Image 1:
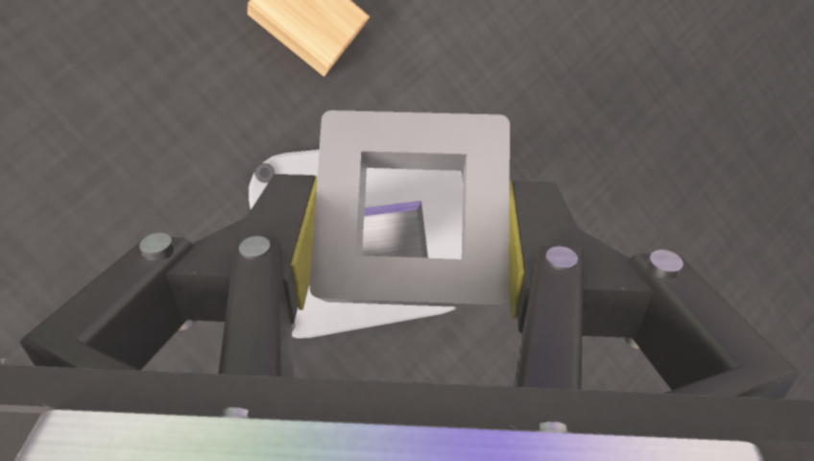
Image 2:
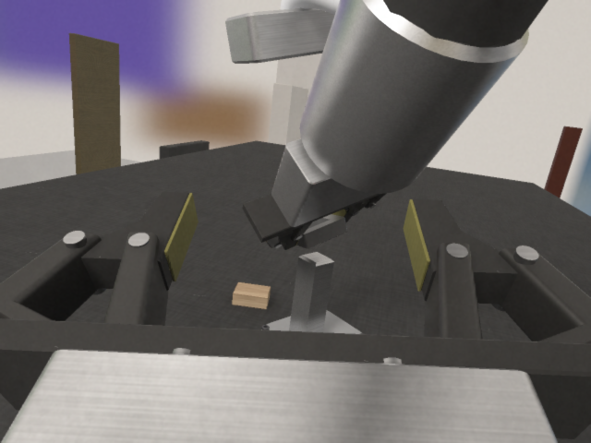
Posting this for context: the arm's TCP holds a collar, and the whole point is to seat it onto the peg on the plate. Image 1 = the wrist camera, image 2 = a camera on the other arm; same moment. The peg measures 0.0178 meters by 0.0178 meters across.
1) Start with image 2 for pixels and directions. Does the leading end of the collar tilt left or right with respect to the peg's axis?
Right
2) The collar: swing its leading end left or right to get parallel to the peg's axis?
Left
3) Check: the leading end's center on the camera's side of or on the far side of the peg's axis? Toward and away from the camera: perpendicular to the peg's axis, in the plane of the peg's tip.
Far side
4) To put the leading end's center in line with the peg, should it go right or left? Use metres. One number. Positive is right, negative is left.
0.0028
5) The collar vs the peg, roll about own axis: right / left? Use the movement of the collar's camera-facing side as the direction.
Left
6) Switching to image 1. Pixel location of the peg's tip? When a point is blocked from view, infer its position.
(388, 247)
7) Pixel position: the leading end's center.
(413, 216)
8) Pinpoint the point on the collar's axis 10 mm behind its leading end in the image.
(411, 204)
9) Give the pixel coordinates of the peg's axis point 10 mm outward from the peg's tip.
(400, 250)
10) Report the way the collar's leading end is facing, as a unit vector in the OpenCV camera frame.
[0.03, 0.20, 0.98]
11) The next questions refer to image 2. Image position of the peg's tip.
(316, 256)
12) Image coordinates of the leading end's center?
(315, 236)
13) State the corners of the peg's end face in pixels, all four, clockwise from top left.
(302, 254), (317, 251), (330, 259), (316, 262)
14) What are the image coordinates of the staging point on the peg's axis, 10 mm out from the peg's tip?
(318, 243)
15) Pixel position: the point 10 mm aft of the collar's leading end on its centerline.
(312, 223)
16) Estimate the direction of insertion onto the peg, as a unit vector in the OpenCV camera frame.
[-0.12, 0.95, 0.30]
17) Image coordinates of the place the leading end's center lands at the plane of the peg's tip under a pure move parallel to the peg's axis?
(313, 253)
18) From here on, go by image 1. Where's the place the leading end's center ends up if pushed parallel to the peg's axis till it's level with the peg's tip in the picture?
(396, 216)
